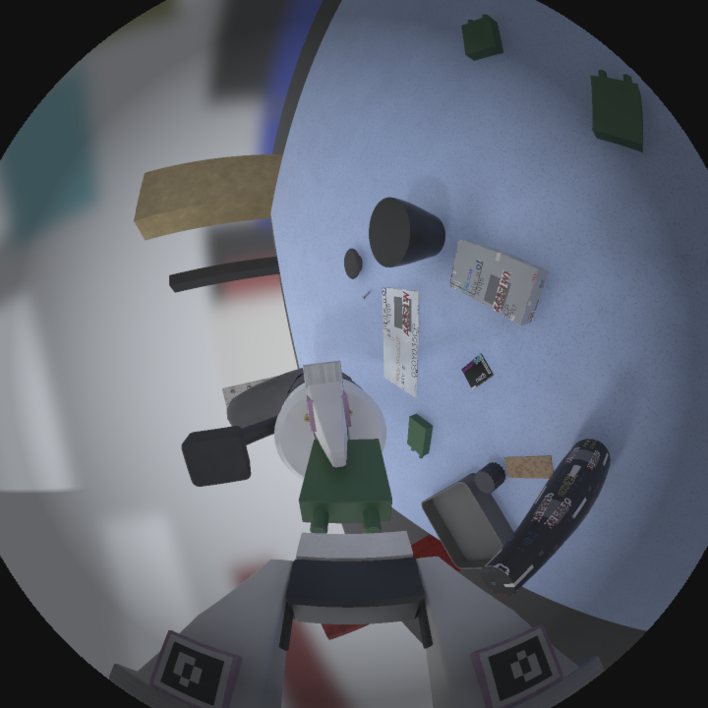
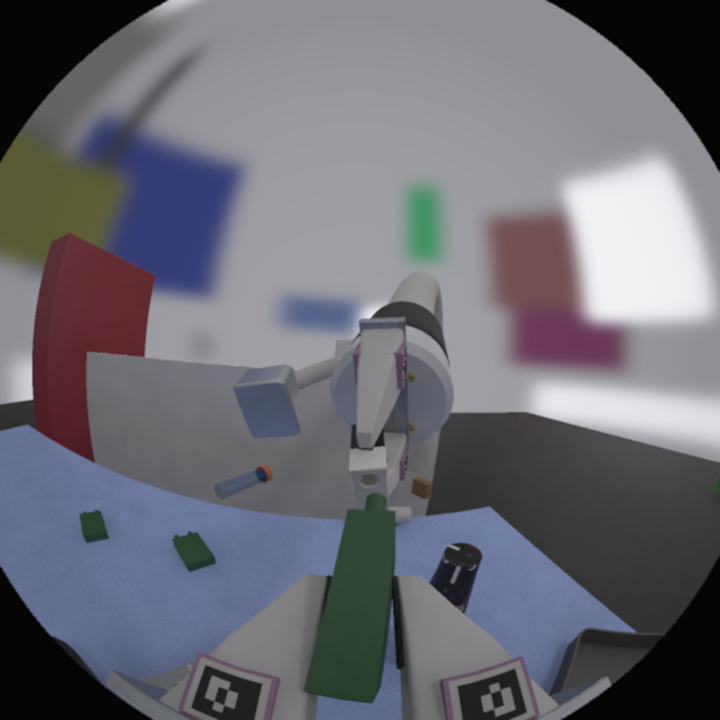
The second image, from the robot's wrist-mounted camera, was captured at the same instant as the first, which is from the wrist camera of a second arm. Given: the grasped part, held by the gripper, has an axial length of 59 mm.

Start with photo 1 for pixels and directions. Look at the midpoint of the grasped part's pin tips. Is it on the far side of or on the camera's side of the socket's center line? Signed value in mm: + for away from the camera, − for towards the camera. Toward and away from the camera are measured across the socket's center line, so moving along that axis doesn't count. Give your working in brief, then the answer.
Photo 1: tip at (345, 532), socket at (354, 546)
Photo 2: tip at (378, 513), socket at (371, 496)
Let g be the gap along the axis, d the offset away from photo 1's camera, and s the offset to the right in photo 1
s ≈ -2.9 mm
In photo 1 it looks 5.4 mm out along the axis: 0.72 g - 0.69 d - 0.02 s = 5.4
In photo 2 it looks 2.1 mm across the axis (right is positive): 1.0 d + 0.08 s = 2.1
Solving: g = 9.7 mm, d = 2.3 mm
=> 2.3

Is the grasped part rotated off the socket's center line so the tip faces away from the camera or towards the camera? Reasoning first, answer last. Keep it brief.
Tip at (345, 532)
30 mm back along its center line: (346, 481)
If it were straight, that would be at (346, 488)
The difference has a component of 7.0 px towards the camera
At about 1.82 px/mm, that's 7.0 / 1.82 = 3.8 mm
Its back end leans asin(3.8 / 30) = 7° that way, so its tip points away from the camera
=> Away

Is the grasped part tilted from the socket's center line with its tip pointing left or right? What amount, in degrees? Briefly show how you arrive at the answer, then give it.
Tip at (345, 532)
30 mm back along its center line: (346, 481)
If it were straight, that would be at (346, 488)
The difference has a component of 0.7 px left
At about 2.24 px/mm, that's 0.7 / 2.24 = 0.3 mm
Its back end leans asin(0.3 / 30) = 1° that way, so its tip points right
=> Right, 1°

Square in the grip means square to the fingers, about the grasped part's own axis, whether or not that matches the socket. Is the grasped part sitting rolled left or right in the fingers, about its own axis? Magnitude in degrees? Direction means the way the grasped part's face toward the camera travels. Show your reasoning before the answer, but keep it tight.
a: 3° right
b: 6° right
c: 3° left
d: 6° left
Across its tip, its midline runs from (309, 531) to (381, 530)
Square in the fingers, that would run from (310, 533) to (381, 528)
So it's rolled about 6° right
=> b

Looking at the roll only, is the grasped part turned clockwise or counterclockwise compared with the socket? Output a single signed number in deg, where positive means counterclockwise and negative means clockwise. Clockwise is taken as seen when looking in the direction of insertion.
0
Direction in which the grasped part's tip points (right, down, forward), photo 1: [0.01, 0.18, -0.98]
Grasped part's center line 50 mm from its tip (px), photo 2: (356, 661)
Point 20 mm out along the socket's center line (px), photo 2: (372, 543)
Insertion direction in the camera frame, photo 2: [0.02, -0.41, 0.91]
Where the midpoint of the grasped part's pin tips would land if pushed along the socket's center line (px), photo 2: (377, 491)
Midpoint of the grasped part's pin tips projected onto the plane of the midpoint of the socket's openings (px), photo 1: (345, 551)
